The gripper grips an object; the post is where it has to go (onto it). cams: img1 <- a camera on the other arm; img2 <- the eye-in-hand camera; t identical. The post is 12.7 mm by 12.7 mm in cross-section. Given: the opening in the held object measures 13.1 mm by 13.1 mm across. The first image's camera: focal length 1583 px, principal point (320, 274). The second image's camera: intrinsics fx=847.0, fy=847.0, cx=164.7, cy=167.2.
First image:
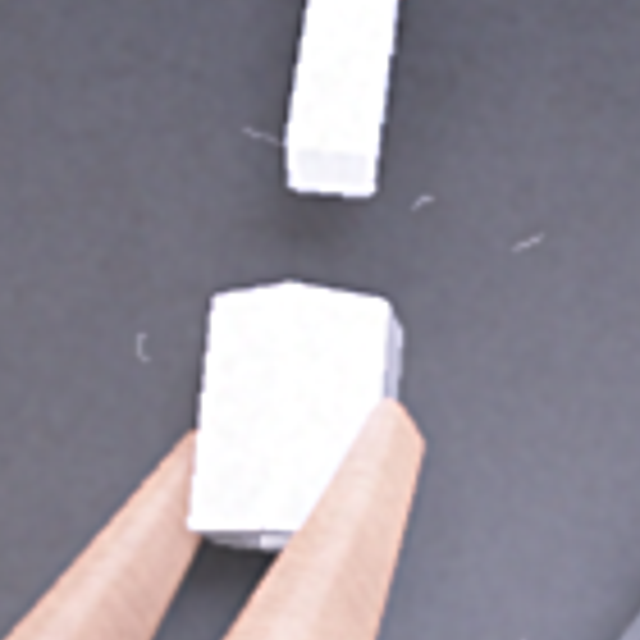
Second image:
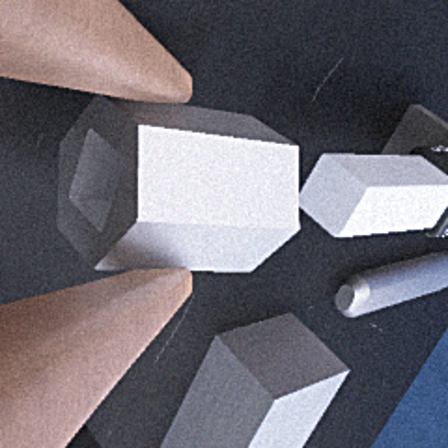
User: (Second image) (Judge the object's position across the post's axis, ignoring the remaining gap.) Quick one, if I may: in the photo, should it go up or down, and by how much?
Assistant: Down, 1.1 mm
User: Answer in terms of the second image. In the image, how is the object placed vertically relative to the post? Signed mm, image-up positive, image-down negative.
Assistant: +1.1 mm
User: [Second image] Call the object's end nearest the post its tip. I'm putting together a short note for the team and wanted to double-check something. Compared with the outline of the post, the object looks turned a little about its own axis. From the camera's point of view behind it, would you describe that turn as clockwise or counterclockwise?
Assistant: Counterclockwise
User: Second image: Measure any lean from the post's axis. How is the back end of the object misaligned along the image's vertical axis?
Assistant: Tilted up
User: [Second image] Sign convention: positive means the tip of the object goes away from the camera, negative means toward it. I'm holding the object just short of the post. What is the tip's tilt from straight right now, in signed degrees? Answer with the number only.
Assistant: -10
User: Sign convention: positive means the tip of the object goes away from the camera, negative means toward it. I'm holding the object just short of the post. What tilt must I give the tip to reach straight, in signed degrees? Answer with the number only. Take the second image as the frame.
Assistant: 10
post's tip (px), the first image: (330, 170)
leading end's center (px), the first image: (310, 312)
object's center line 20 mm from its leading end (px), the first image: (297, 446)
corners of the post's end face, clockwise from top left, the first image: (286, 144), (371, 152), (371, 195), (290, 188)
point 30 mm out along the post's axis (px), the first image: (304, 347)
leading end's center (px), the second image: (252, 192)
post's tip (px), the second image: (330, 195)
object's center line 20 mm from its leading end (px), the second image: (163, 185)
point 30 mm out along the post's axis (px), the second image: (235, 199)
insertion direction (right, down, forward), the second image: [0.70, 0.00, 0.71]
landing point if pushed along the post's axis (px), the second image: (324, 190)
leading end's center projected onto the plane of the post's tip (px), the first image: (330, 176)
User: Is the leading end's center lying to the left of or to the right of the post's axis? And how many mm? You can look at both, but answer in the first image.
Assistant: 0.2 mm right
